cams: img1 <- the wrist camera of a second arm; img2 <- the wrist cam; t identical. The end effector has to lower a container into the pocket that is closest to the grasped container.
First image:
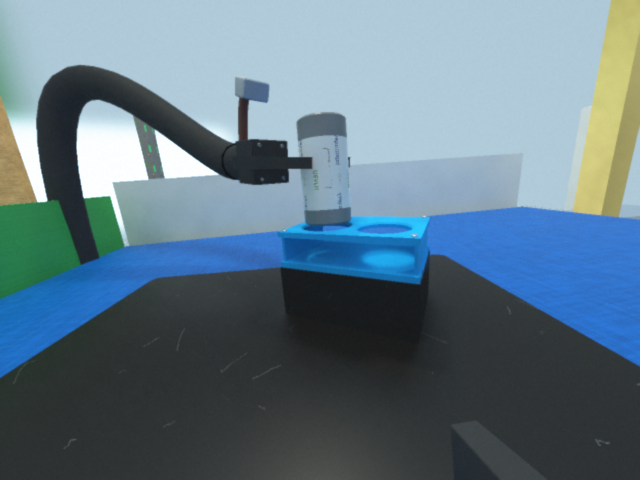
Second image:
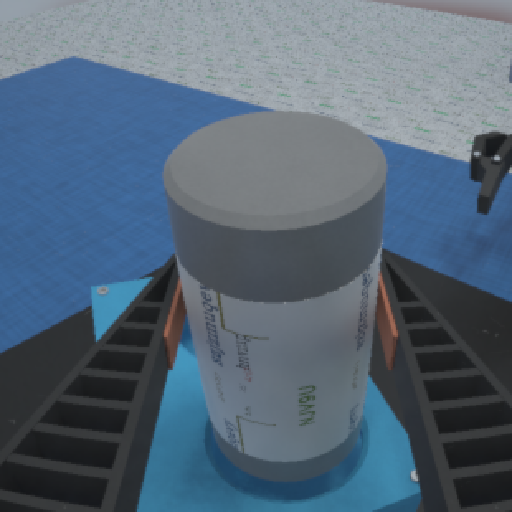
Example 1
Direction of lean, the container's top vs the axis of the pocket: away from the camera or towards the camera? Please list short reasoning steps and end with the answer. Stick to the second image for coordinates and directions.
If it were straight, the container would be seen about 35° from end-on
It's seen about 33° from end-on
Its top leans 35 - 33 = 2° towards the camera, so its bottom points away from the camera
Final answer: towards
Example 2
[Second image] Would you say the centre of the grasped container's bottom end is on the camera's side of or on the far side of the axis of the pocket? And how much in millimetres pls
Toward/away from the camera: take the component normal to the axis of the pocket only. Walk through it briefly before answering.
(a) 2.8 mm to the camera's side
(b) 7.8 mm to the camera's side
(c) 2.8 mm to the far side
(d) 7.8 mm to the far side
The second image: bottom at (287, 421), pocket at (286, 433)
The first image: bottom at (328, 222), pocket at (326, 225)
Let g be the gap along the axis, d the offset away from the second image's camera, and s the offset to the right in the second image
s ≈ 0.0 mm
In the second image it looks 4.4 mm out along the axis: 0.56 g + 0.83 d = 4.4
In the first image it looks 3.2 mm out along the axis: 0.98 g - 0.14 d - 0.13 s = 3.2
Solving: g = 3.7 mm, d = 2.8 mm
Final answer: c
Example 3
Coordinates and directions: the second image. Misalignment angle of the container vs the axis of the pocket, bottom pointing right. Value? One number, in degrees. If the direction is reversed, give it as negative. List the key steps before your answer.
Bottom at (287, 421)
50 mm back along its center line: (282, 326)
If it were straight, that would be at (289, 320)
The difference has a component of 6.5 px left
At about 3.56 px/mm, that's 6.5 / 3.56 = 1.8 mm
Its top leans asin(1.8 / 50) = 2° that way, so its bottom points right
Final answer: 2
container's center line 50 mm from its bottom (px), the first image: (324, 175)
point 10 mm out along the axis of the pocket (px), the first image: (326, 216)
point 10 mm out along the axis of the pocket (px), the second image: (287, 417)
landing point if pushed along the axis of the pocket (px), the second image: (287, 427)
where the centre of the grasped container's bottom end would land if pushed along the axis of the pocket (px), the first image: (328, 225)
